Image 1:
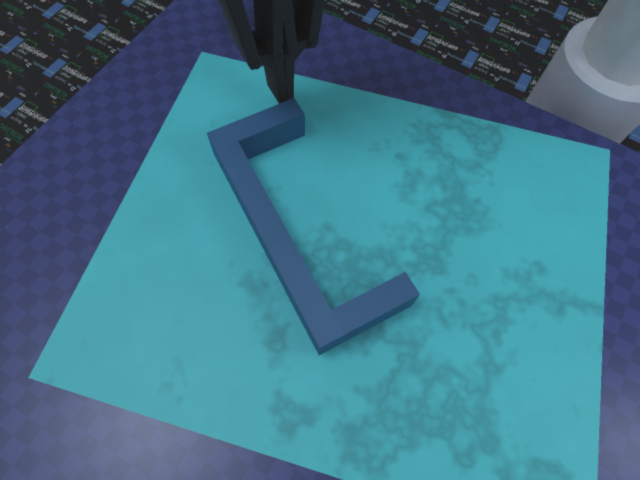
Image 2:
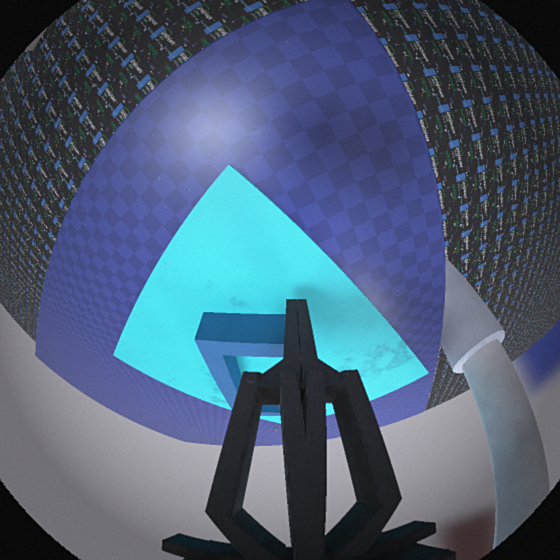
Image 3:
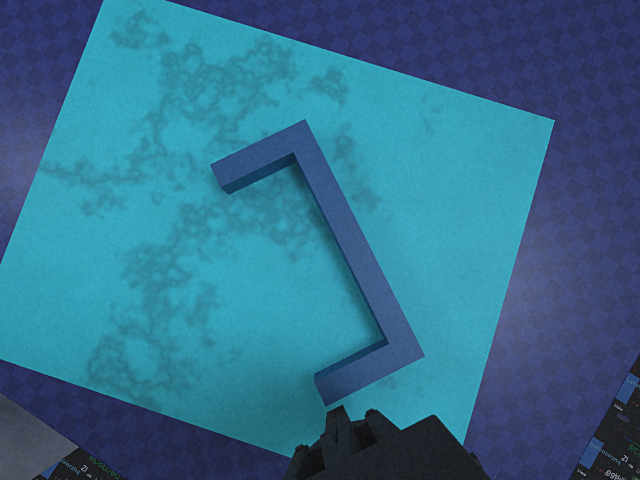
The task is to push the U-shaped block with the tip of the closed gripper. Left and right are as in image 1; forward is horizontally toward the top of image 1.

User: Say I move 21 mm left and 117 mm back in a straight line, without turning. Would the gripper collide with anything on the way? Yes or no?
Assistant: Yes
